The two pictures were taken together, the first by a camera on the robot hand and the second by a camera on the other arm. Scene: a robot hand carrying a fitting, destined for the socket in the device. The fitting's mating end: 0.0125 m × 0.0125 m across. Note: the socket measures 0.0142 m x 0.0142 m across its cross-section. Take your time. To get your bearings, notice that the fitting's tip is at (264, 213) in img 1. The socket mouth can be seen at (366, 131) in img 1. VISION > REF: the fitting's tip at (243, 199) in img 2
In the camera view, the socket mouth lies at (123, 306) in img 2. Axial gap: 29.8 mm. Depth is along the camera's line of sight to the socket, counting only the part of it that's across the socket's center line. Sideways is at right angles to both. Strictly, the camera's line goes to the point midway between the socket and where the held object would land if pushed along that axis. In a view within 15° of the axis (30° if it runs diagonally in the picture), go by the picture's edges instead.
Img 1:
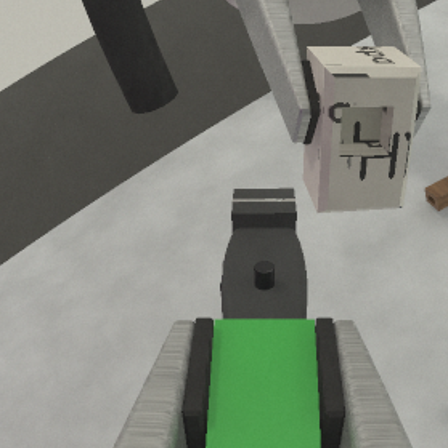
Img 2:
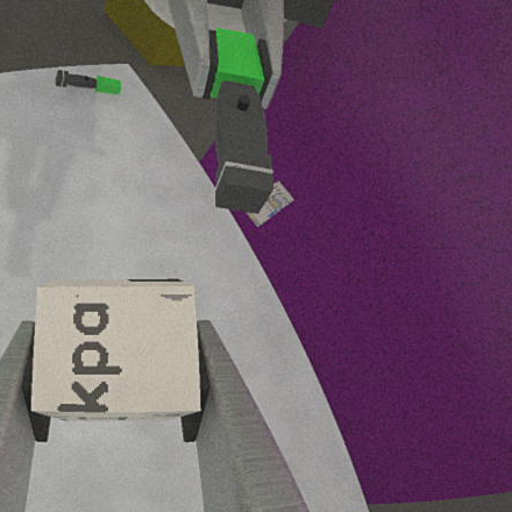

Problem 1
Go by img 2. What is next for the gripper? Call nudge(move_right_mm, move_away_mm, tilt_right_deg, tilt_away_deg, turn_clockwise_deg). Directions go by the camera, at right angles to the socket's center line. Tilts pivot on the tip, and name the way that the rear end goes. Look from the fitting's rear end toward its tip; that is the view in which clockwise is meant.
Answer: nudge(-30.0, -11.1, -8, 1, 0)
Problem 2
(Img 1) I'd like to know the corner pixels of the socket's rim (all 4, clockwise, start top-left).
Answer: (342, 107), (394, 106), (388, 155), (338, 156)
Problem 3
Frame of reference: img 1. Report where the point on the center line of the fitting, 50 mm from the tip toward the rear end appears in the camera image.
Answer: (263, 387)
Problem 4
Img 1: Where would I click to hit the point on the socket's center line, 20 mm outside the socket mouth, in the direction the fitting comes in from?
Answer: (391, 166)
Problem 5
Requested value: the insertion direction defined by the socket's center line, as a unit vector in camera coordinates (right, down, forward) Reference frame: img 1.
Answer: [-0.08, -0.60, 0.80]
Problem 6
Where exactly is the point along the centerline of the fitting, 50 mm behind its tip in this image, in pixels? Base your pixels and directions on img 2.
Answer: (235, 71)
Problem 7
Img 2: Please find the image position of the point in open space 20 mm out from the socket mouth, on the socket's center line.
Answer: (121, 222)
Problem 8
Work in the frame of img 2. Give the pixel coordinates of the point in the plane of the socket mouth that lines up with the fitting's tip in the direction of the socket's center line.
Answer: (260, 311)
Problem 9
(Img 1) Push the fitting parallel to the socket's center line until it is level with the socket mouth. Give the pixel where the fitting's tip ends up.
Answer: (247, 153)
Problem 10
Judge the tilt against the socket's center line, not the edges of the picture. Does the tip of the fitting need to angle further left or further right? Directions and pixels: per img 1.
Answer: Further left
